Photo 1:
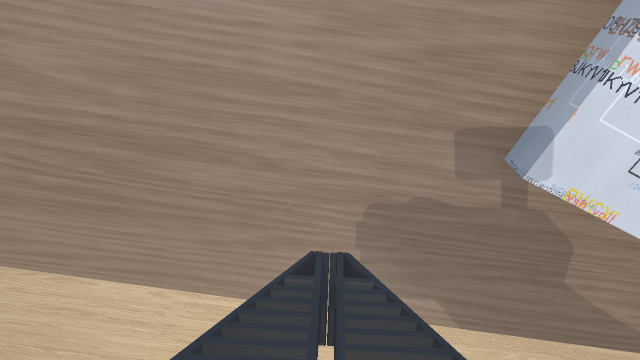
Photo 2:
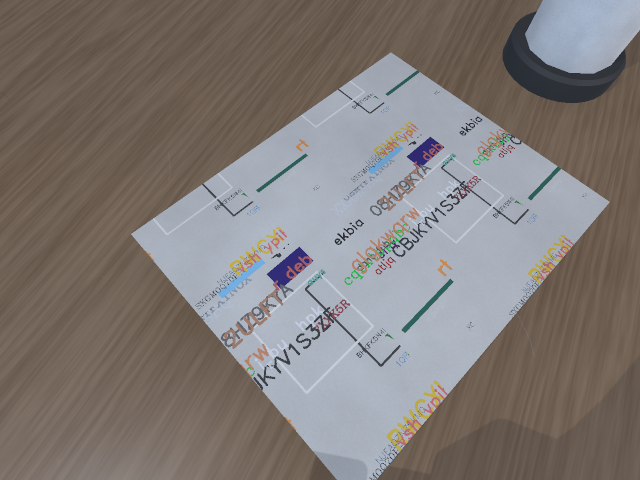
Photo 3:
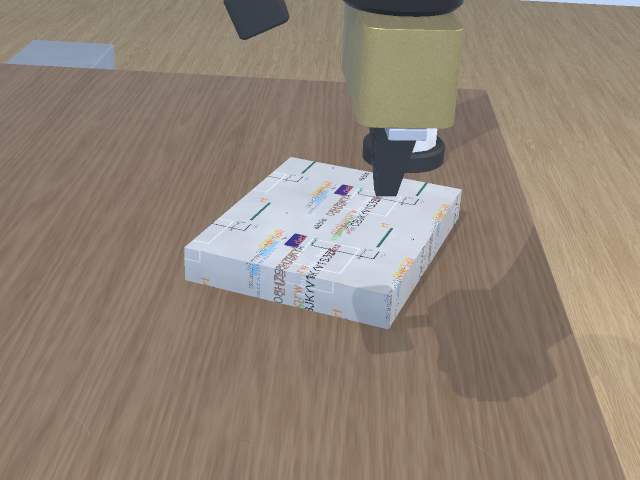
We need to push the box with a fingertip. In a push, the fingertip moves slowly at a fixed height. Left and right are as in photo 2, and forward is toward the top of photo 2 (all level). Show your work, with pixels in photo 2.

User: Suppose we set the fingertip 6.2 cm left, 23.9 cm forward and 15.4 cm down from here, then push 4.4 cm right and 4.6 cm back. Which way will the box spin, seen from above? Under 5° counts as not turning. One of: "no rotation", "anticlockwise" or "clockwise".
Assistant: Center of mass: [374, 229]
Path: [141, 221] to [202, 291]
Looking along the push, its line passes 10.1 cm right of the center of mass.
Pushing on the right turns it counterclockwise.
Answer: anticlockwise
